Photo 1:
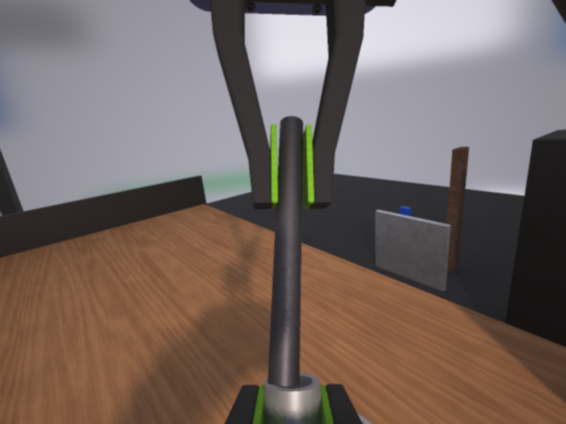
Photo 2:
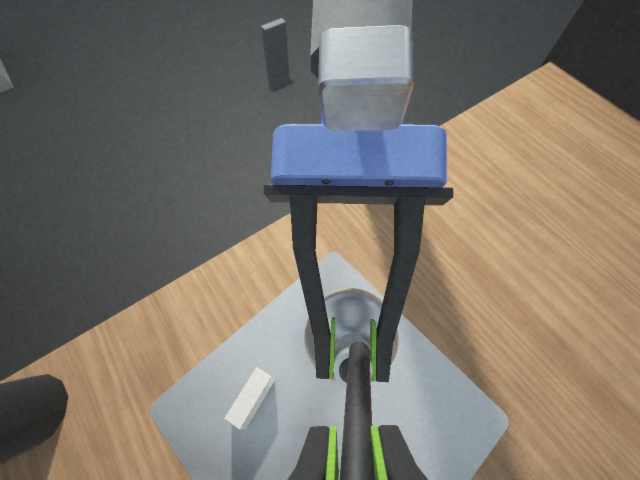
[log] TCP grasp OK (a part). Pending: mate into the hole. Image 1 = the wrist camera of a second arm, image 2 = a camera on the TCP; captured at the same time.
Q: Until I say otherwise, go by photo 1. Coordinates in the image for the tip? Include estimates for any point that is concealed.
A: (283, 383)
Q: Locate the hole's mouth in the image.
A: (292, 380)
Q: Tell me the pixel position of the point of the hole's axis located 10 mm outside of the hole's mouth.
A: (291, 350)
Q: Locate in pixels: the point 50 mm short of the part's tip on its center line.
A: (288, 234)
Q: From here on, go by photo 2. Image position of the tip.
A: (359, 350)
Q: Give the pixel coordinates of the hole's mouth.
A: (352, 371)
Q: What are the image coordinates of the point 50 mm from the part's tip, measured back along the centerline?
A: (358, 420)
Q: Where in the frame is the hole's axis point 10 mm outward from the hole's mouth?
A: (353, 379)
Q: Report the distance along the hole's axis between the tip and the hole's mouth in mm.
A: 3 mm
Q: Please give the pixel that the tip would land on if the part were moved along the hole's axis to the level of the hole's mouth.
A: (358, 348)
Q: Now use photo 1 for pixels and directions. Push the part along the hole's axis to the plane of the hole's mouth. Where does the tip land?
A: (283, 393)
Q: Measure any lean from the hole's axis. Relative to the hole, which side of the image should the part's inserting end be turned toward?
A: Right
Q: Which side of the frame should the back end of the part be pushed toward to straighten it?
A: Left
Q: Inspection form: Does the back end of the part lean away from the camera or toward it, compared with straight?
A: The back end leans 10° away from the camera.
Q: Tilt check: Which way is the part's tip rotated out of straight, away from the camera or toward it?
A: The tip is rotated 10° toward the camera.
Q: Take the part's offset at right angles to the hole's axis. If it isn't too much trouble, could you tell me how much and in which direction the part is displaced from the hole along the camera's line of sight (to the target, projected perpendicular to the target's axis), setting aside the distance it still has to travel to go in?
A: 12 mm toward the camera
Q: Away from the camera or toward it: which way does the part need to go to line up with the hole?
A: away
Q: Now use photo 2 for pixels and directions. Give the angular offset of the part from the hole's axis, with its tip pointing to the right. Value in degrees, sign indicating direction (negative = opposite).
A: 4
